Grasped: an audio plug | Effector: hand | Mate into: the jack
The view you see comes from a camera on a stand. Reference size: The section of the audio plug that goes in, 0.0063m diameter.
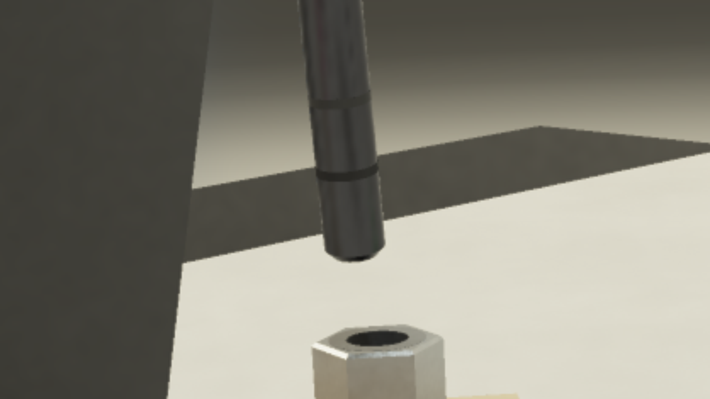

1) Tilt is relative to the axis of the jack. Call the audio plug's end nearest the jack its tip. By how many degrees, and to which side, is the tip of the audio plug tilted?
3° to the right
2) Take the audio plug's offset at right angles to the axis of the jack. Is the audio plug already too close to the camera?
Yes
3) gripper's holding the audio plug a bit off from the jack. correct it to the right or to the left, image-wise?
to the right
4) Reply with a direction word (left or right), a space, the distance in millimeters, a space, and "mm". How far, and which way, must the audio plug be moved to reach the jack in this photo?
right 1.8 mm
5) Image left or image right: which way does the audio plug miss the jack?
Image left
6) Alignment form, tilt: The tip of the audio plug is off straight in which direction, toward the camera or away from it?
The tip is off straight by 8° away from the camera.
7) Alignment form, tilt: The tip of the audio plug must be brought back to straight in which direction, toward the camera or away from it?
The tip must be brought back 8° toward the camera.
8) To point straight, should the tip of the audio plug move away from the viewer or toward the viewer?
toward
